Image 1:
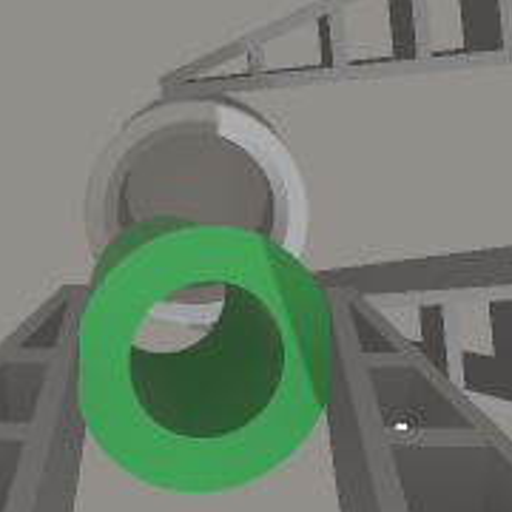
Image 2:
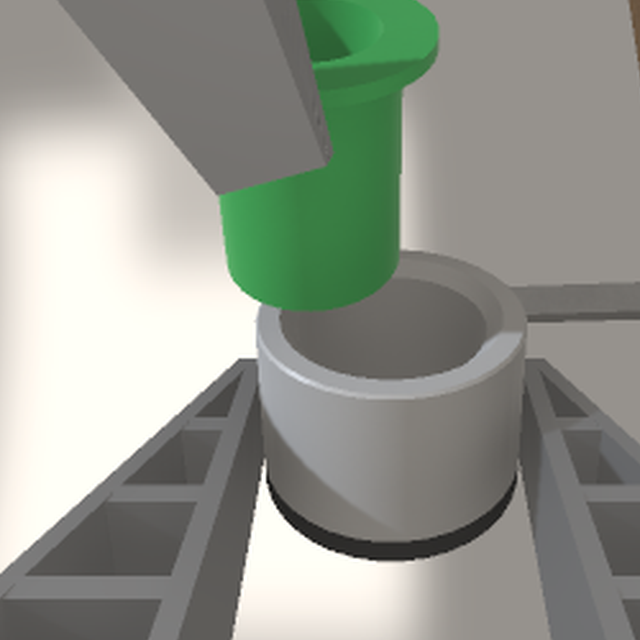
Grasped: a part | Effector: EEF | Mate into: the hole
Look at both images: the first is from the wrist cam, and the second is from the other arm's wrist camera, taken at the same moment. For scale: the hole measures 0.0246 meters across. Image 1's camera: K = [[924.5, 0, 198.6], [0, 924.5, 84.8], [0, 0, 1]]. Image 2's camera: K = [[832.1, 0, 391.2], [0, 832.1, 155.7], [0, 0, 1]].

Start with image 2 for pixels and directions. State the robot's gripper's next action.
Tilt the part's rear end 11 degrees away from the camera, pivoting on its leading end. Shift the part 9.9 mm right and 6.2 mm towards the camera. Then slide it straight in.
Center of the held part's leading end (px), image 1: (165, 292)
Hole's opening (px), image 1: (196, 213)
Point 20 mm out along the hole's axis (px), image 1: (194, 241)
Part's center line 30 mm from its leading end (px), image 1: (204, 353)
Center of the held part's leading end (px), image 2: (314, 251)
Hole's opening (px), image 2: (391, 311)
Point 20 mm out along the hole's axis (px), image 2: (390, 167)
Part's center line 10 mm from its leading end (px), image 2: (310, 189)
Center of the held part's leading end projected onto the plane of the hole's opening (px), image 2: (315, 289)
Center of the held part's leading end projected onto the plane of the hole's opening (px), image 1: (166, 282)
